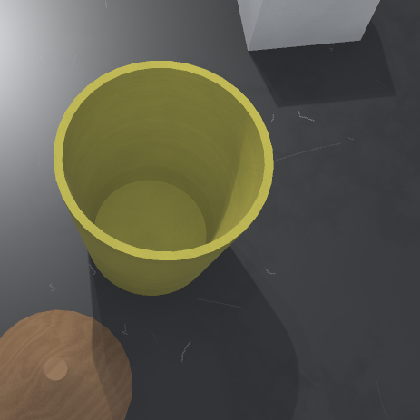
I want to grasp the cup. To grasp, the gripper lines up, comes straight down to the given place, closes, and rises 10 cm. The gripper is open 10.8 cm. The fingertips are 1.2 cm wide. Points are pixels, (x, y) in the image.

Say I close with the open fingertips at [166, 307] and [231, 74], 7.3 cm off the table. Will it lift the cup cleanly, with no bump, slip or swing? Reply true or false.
true
